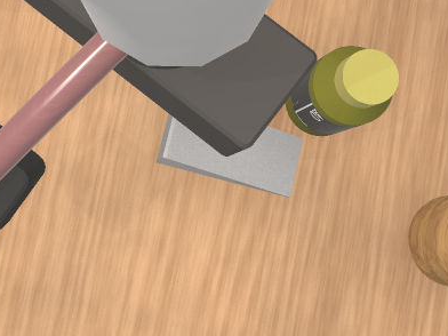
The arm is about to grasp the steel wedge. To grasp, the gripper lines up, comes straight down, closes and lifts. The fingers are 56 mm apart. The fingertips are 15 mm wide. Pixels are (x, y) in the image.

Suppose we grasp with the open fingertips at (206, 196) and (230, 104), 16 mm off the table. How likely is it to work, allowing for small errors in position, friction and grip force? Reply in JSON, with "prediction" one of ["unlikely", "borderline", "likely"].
{"prediction": "likely"}
